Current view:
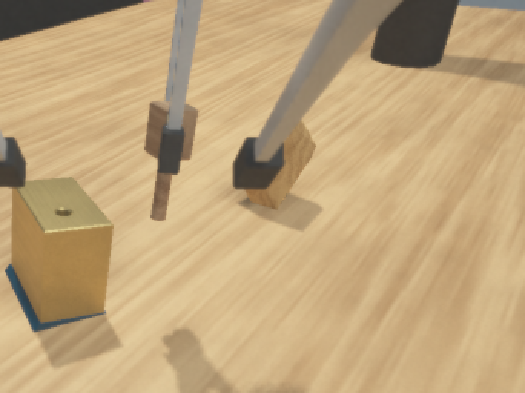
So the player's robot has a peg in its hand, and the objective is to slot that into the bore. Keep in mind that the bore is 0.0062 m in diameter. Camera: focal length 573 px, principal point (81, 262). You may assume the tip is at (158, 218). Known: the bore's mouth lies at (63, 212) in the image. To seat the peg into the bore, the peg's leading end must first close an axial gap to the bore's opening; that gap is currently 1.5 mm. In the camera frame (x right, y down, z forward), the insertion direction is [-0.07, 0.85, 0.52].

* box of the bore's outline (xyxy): [55, 208, 71, 215]
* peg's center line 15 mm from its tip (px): (163, 180)
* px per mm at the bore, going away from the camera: 1.2
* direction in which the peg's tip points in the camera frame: [-0.07, 0.88, 0.47]
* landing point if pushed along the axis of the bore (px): (157, 221)
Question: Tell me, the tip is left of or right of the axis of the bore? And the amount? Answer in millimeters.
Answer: right, 36.1 mm
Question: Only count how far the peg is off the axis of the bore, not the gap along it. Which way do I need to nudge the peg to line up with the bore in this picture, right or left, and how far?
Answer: Left, 36.1 mm
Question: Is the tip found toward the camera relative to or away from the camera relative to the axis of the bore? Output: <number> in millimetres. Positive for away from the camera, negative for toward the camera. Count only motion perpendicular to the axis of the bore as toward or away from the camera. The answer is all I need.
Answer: -0.2
